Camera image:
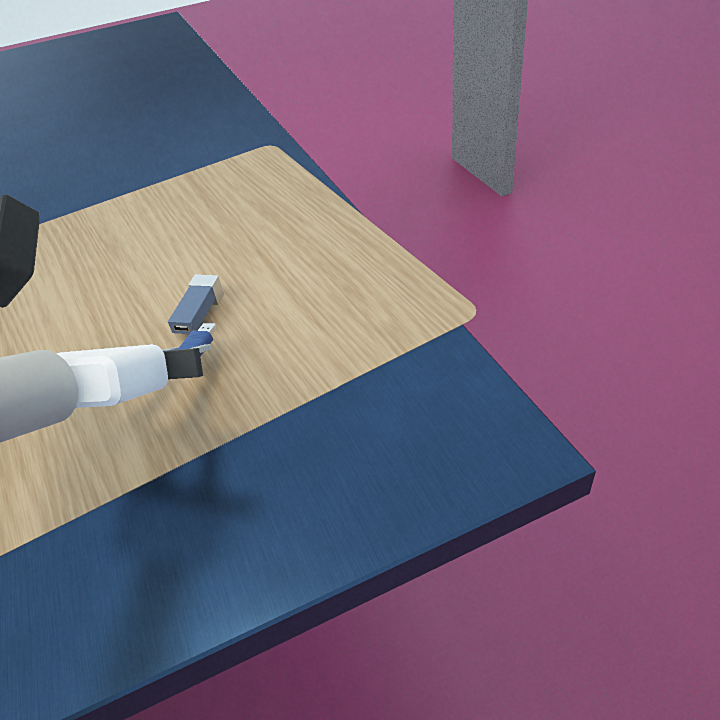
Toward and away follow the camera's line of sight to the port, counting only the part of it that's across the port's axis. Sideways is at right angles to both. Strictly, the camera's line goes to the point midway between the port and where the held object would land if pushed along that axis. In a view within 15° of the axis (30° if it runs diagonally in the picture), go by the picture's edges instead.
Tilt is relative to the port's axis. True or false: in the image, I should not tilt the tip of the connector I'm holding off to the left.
False

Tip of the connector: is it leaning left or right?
Right.

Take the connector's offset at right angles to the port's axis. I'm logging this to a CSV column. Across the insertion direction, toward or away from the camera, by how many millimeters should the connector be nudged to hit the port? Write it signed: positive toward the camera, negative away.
-22.4

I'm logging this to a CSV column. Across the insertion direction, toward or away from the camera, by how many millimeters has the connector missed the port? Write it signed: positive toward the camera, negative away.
22.4

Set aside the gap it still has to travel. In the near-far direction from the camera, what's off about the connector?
It's too near the camera.

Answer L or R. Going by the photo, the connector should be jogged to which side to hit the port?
L

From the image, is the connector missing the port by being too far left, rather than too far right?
No

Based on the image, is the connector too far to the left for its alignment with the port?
No

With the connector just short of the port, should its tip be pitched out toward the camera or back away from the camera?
Back away from the camera

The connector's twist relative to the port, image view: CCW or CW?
CCW

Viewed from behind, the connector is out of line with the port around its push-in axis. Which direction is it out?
Counterclockwise
